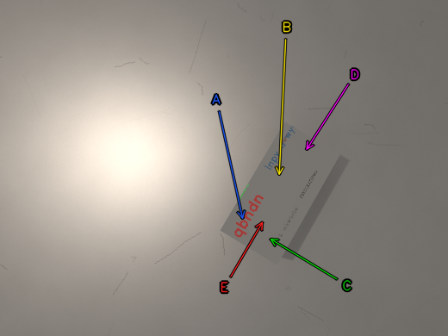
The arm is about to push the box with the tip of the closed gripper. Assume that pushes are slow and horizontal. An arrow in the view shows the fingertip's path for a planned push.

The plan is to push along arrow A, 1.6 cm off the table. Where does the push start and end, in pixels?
From (219, 111) to (242, 218)

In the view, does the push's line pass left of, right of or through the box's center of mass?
Left of it

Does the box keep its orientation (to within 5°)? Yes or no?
No
